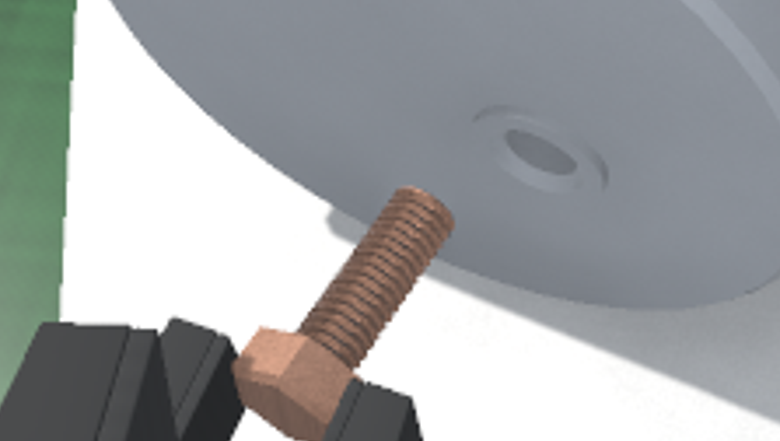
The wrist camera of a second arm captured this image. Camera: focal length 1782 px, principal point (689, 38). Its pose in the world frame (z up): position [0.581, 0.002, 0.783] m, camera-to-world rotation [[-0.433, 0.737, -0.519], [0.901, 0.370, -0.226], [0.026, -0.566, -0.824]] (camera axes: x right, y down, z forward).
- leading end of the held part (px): (426, 208)
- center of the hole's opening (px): (535, 162)
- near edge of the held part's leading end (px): (432, 195)
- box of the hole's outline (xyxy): [499, 138, 571, 185]
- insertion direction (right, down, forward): [0.37, -0.76, 0.53]
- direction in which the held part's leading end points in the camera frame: [0.44, -0.70, 0.56]
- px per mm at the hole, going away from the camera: 3.1
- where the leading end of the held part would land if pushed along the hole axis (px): (475, 119)
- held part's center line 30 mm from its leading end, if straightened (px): (322, 394)
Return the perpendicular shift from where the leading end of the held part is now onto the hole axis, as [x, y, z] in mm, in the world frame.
[-0.6, 9.1, -6.1]
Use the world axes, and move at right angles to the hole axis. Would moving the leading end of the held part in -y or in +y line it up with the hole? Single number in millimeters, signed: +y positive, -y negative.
+9.1
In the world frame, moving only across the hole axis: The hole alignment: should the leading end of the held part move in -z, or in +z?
-z
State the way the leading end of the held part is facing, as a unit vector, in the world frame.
[-1.00, 0.02, -0.06]
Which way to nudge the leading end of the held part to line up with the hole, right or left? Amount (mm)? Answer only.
right, 10.6 mm
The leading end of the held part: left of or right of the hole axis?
left
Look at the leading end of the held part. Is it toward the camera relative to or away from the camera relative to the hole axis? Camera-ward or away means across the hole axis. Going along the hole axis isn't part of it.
toward
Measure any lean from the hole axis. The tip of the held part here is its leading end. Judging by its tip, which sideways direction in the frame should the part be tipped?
Left
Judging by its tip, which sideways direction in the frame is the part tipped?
Right
